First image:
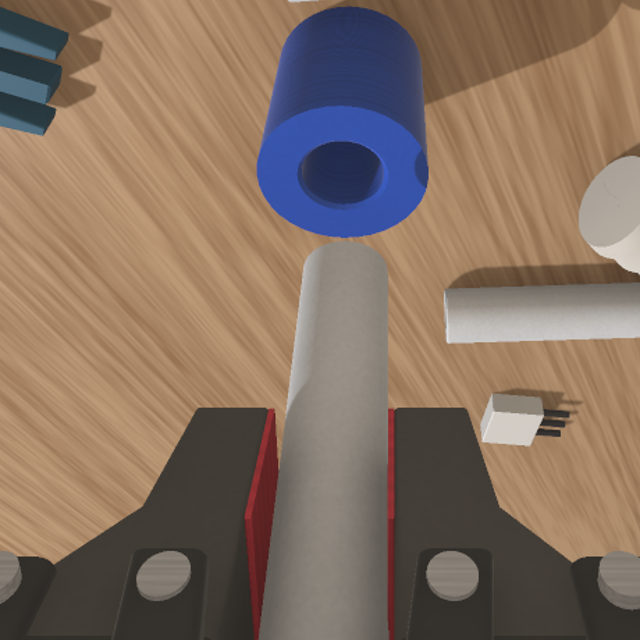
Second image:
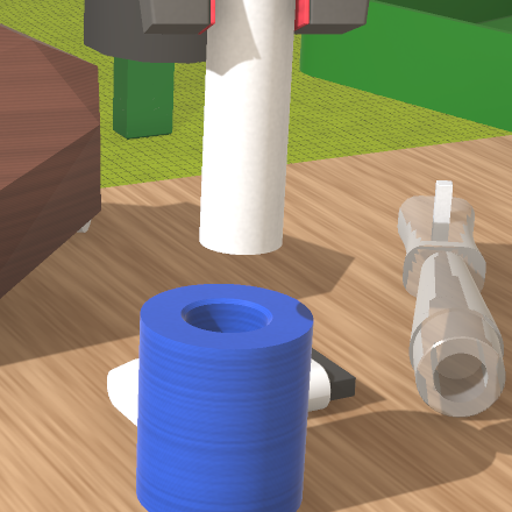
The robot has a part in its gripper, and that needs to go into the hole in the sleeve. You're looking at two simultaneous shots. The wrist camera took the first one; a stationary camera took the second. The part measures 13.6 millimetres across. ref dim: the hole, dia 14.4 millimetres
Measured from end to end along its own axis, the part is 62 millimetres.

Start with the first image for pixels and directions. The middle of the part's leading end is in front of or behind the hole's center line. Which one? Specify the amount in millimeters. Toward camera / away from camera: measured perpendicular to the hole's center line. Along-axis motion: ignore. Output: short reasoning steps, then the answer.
The first image: tip at [345, 271], hole at [342, 176]
The second image: tip at [240, 241], hole at [226, 315]
Let g be the gap along the axis, d the offset away from the first image's camera, and s the offset to the right in the first image
s ≈ 1.6 mm
In the first image it looks 15.4 mm out along the axis: 0.65 g + 0.76 d - 0.01 s = 15.4
In the second image it looks 12.2 mm out along the axis: 0.93 g - 0.38 d + 0.01 s = 12.2
Solving: g = 15.9 mm, d = 6.7 mm
=> Behind, 6.7 mm

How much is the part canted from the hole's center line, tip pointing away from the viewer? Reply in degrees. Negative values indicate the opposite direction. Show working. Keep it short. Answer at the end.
If it were straight, the part would be seen about 47° from end-on
It's seen about 46° from end-on
Its rear end leans 47 - 46 = 1° toward the viewer, so its tip points away from the viewer
=> +1

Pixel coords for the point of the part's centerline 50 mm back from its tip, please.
[325, 608]

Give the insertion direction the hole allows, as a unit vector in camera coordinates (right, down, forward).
[0.00, -0.60, 0.80]

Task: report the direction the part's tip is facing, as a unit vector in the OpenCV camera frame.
[-0.01, -0.58, 0.82]

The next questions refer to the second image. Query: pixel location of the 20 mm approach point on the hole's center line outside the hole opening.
[231, 204]

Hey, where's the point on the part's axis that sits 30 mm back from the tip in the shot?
[249, 62]

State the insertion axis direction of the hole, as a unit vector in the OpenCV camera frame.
[-0.01, 0.92, 0.39]

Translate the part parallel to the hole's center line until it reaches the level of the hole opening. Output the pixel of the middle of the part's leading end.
[236, 330]

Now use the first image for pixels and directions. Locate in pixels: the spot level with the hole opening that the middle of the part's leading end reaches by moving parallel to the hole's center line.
[349, 205]
